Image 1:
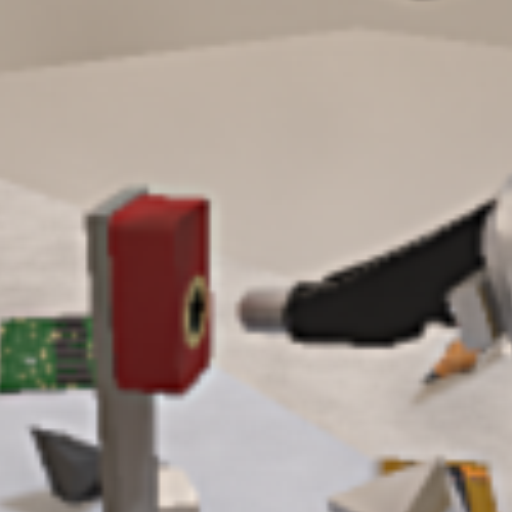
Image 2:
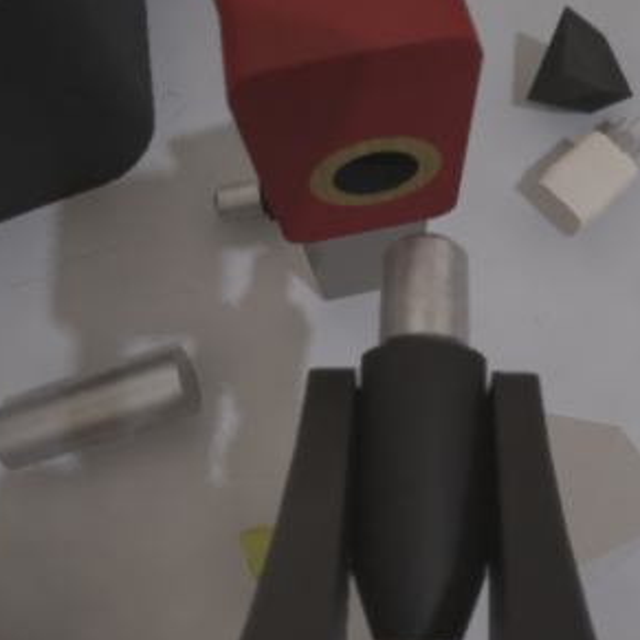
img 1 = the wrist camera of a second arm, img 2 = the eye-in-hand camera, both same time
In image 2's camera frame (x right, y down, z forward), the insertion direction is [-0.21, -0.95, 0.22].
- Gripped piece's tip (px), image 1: (245, 311)
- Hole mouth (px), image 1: (196, 311)
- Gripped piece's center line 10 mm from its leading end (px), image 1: (283, 312)
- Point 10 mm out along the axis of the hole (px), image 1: (238, 315)
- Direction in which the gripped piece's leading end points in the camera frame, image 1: [-0.84, -0.14, 0.53]
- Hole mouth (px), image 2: (375, 173)
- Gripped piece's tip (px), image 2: (425, 247)
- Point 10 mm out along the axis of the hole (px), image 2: (392, 248)
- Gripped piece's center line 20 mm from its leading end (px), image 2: (422, 417)
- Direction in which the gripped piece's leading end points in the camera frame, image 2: [0.02, -0.94, 0.35]
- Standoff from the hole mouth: 10.6 mm
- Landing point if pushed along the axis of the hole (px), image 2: (406, 168)
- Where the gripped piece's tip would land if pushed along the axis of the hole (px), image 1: (201, 307)
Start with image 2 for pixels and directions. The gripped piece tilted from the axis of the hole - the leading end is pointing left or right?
Right
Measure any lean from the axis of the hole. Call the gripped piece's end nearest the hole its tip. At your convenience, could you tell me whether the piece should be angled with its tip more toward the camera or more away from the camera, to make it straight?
Toward
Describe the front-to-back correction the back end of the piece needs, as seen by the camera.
Leaning away from the camera
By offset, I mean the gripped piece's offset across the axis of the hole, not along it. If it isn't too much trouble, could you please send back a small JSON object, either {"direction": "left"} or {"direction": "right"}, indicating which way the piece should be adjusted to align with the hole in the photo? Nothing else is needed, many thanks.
{"direction": "left"}
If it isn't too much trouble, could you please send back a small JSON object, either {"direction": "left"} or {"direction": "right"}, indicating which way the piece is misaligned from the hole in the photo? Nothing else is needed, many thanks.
{"direction": "right"}
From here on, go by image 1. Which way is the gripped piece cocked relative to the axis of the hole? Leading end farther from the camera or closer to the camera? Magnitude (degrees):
16° farther
